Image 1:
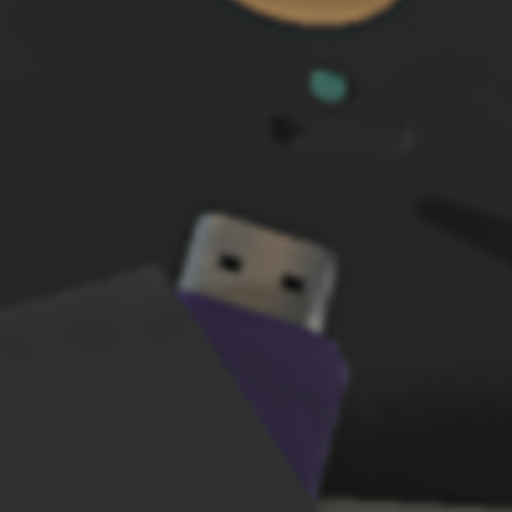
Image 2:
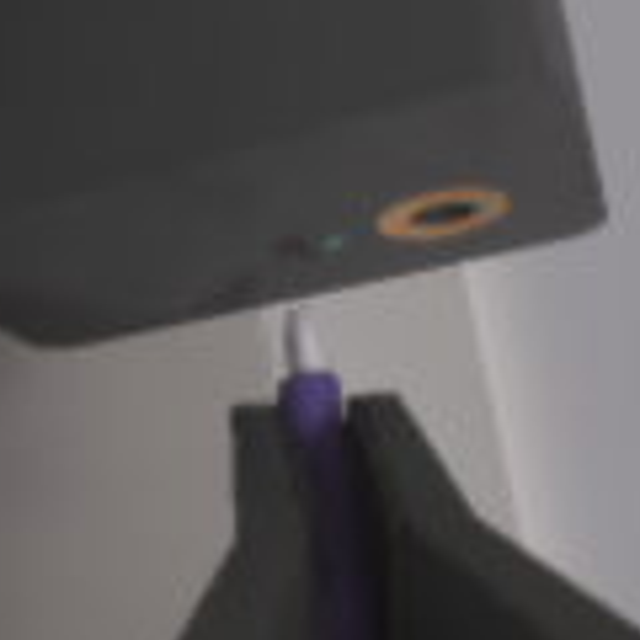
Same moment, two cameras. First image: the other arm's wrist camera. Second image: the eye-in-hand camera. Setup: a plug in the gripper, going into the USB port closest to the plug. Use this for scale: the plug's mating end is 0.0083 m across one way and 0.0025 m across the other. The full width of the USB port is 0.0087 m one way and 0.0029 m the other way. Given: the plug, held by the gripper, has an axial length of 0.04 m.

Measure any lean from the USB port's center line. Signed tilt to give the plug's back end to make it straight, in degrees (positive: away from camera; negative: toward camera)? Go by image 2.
+2°

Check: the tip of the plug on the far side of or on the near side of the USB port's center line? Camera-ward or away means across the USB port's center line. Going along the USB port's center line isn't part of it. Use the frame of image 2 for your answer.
Near side

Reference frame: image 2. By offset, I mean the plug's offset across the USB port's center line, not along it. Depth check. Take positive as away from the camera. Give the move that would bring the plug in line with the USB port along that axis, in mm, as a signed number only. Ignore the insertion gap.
+2.6

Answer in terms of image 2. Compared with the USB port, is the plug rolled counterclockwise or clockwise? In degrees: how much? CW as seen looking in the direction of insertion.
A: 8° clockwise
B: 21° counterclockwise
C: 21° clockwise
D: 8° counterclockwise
C

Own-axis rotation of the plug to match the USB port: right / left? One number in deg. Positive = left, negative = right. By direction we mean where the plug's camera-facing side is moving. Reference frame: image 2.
21
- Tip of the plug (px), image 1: (269, 241)
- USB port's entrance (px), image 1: (340, 133)
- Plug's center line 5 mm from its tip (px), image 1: (251, 309)
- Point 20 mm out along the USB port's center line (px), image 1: (280, 403)
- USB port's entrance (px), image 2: (292, 249)
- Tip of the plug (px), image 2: (296, 320)
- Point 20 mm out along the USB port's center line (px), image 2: (321, 439)
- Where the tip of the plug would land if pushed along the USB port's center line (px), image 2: (285, 242)
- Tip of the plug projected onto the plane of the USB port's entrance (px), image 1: (295, 131)
